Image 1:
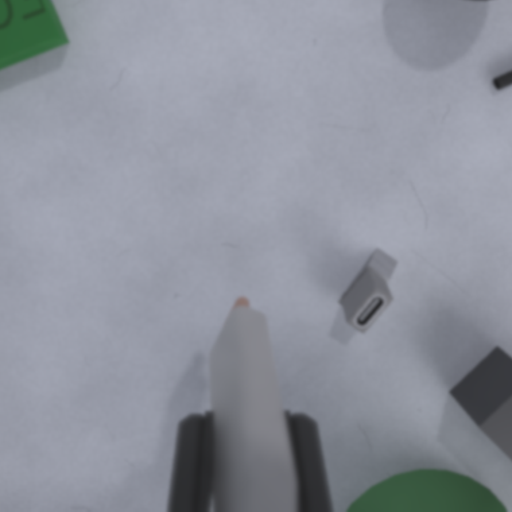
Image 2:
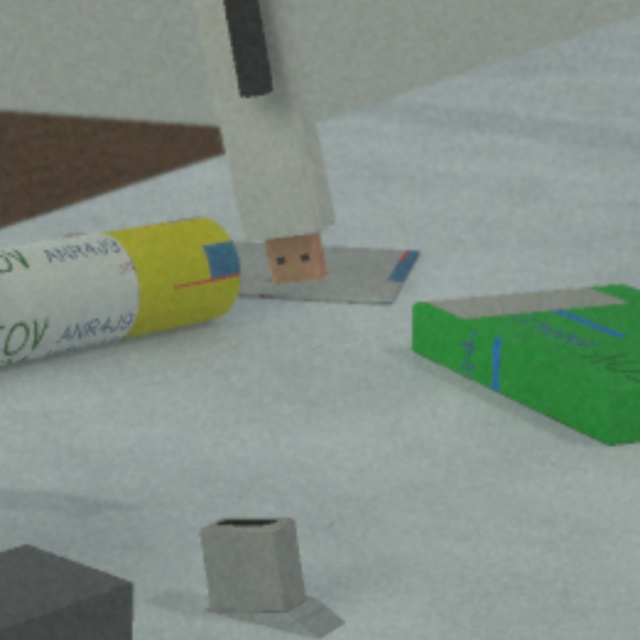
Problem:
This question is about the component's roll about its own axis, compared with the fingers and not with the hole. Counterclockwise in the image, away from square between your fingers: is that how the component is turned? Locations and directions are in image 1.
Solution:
No
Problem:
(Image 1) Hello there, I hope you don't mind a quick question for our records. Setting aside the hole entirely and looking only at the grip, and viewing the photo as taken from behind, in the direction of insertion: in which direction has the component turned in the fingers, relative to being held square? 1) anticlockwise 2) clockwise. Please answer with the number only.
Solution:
2
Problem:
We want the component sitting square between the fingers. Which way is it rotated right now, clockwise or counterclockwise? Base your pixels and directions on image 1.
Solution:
Right now it's rotated clockwise, by 25°.
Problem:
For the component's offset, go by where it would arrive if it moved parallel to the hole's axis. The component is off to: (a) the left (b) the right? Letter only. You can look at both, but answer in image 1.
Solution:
a
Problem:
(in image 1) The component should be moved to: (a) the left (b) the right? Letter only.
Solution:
b
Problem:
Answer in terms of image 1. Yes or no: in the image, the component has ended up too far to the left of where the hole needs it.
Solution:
Yes
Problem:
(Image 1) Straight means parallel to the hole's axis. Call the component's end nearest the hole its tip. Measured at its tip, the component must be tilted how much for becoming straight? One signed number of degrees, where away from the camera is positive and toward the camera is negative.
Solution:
+5°
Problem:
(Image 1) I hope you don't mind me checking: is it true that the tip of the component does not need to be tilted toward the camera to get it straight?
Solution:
Yes
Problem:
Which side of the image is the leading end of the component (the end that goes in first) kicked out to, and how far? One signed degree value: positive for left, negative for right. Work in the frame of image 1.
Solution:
5°
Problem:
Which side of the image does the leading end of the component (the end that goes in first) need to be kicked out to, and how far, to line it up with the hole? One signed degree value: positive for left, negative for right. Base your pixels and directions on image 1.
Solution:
-5°
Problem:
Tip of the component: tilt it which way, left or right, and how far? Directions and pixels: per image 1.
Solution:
5° to the right
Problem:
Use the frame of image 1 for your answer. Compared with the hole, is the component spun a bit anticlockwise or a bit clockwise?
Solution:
anticlockwise
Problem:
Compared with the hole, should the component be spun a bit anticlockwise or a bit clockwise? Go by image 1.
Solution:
clockwise
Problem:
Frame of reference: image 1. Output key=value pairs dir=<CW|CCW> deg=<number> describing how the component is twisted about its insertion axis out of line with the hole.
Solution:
dir=CCW deg=10
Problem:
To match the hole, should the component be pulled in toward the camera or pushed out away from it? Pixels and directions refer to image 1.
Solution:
Pushed out
